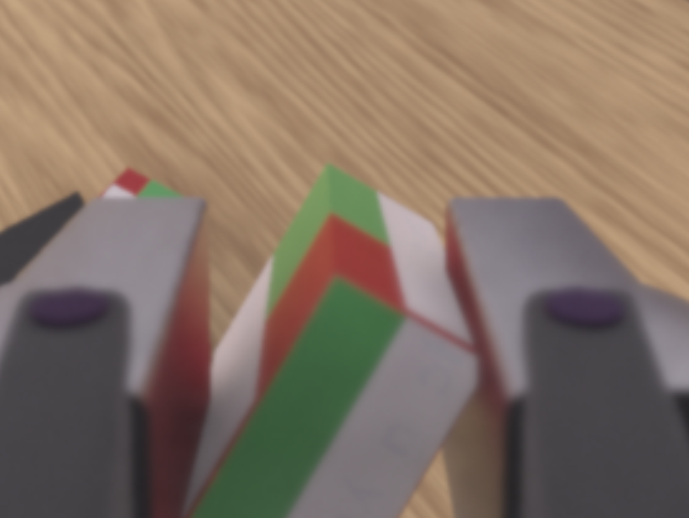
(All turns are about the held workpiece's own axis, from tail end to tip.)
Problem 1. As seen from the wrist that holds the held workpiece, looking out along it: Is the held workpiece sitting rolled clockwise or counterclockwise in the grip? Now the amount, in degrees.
Clockwise, 31°
